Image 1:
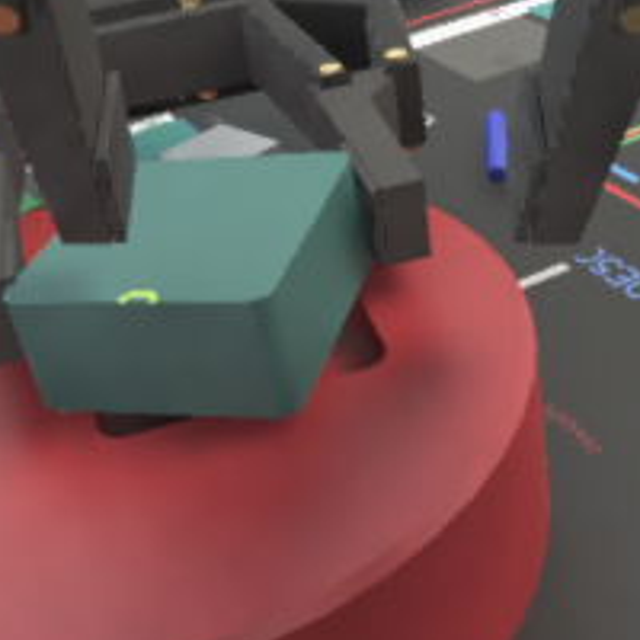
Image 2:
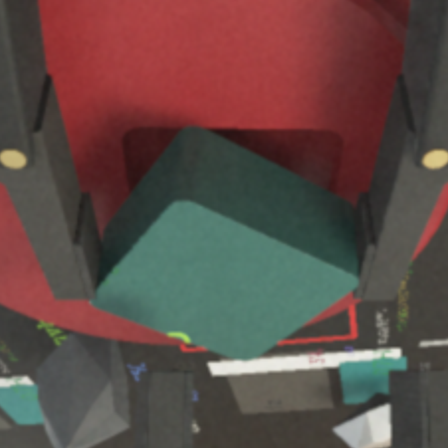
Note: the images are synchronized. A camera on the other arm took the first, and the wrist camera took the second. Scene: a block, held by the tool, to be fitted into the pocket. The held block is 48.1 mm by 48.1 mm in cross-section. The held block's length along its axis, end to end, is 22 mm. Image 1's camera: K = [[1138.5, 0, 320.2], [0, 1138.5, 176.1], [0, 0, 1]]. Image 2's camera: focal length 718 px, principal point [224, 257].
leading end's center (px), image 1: [215, 328]
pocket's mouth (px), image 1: [223, 323]
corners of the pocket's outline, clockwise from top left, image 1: [79, 291], [320, 228], [394, 361], [98, 445]
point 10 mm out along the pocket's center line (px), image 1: [212, 277]
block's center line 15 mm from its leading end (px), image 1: [194, 257]
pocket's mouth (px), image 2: [231, 203]
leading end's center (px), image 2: [224, 220]
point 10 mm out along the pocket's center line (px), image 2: [231, 234]
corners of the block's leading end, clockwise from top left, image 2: [188, 119], [361, 206], [251, 296], [99, 233]
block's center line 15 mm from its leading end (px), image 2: [220, 268]
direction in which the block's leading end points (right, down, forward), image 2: [0.07, -0.79, 0.61]
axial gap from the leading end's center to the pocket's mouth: 2.2 mm
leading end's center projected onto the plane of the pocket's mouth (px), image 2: [224, 213]
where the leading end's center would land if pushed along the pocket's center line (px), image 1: [218, 338]
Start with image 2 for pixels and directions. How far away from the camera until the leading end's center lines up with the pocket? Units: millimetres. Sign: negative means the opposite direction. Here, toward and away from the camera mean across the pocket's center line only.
-4.2
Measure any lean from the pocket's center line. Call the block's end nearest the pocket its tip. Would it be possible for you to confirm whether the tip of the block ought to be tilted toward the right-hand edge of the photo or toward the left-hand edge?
It ought to be tilted toward the left-hand edge.
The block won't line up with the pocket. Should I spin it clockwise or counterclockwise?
Spin it 31.6° counterclockwise.
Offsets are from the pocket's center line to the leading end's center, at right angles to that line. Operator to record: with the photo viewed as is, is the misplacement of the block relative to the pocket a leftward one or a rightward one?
Leftward
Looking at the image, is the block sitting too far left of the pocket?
Yes
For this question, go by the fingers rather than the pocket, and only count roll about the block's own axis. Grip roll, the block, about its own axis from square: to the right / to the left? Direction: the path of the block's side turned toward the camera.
right
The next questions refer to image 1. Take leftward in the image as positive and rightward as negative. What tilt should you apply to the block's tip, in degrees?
2.8°
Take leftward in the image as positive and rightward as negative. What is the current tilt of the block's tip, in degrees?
-2.8°
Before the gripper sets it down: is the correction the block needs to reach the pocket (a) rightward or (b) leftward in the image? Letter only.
a
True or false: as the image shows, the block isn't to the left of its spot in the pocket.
False
